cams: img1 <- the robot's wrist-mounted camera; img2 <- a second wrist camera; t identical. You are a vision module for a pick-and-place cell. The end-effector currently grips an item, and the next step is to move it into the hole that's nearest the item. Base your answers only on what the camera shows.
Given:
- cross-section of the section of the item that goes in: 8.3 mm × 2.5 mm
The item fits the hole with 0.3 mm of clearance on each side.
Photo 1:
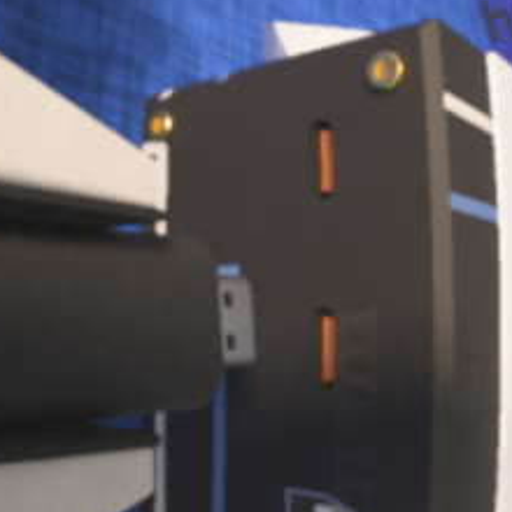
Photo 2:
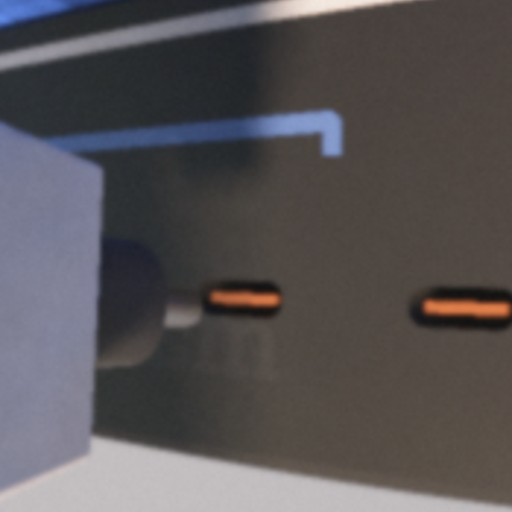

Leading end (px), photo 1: [243, 321]
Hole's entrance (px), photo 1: [322, 349]
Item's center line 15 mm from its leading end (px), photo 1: [113, 323]
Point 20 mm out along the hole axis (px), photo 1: [189, 356]
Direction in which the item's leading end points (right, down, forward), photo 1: [0.72, 0.05, 0.69]
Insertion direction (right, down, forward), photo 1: [0.71, 0.06, 0.70]
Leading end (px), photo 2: [158, 308]
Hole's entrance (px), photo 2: [238, 298]
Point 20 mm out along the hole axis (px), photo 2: [71, 290]
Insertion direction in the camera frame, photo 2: [0.70, 0.09, 0.70]
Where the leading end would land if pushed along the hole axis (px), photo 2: [266, 311]
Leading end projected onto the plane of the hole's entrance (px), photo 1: [330, 321]

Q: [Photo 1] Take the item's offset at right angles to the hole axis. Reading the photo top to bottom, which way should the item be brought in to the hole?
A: Toward the bottom

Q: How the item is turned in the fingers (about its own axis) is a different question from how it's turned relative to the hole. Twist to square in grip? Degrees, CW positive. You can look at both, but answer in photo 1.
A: +5°

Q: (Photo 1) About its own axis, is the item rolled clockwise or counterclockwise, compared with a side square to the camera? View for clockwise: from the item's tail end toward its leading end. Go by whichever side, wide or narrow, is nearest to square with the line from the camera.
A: Counterclockwise

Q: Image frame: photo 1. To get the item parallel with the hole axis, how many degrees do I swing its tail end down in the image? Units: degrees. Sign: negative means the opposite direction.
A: -1

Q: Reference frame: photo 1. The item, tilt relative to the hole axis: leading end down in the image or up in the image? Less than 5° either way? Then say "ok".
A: ok

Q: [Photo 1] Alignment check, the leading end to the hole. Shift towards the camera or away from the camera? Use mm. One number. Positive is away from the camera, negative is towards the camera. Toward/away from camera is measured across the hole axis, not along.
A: 1

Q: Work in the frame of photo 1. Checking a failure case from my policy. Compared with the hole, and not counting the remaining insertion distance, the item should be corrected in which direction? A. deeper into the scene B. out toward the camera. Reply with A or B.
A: A
